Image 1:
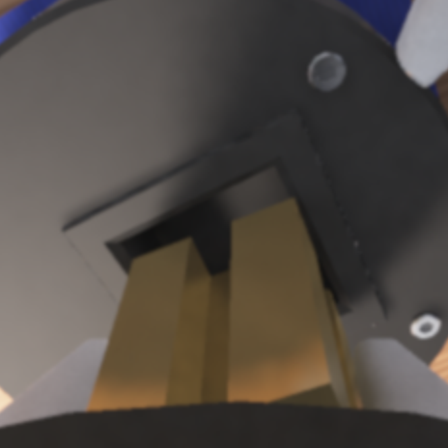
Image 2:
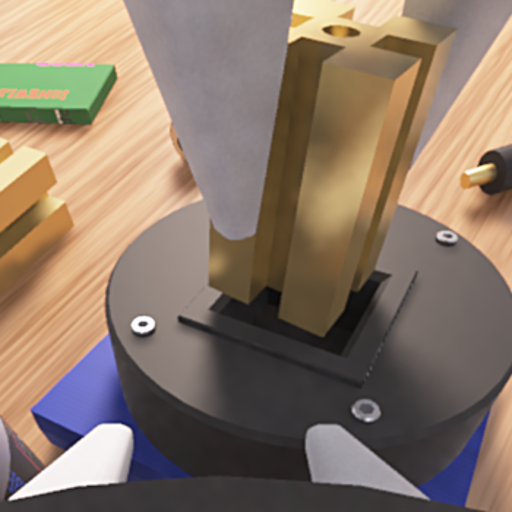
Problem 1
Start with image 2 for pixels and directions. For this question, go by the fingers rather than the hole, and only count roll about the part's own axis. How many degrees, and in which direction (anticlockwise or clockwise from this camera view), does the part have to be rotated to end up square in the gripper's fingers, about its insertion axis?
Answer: 22.4°, clockwise

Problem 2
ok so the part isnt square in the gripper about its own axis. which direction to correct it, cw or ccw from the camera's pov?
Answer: cw

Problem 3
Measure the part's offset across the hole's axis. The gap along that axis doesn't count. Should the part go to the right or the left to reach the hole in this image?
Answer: The right

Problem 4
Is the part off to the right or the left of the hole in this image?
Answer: The left

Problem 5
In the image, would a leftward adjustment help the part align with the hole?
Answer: No

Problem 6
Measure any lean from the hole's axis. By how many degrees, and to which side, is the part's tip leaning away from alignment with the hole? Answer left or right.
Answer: 2.5 degrees, left

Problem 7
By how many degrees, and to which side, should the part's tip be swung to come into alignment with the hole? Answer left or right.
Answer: 2.5 degrees, right

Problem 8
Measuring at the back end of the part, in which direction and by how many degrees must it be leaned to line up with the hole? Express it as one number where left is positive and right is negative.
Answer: +2.5°

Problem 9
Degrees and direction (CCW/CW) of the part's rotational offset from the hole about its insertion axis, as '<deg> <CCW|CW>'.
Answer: 4.3 CW

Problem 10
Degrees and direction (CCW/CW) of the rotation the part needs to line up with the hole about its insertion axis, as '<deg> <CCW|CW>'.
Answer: 4.3 CCW

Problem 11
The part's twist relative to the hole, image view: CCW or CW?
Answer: CW
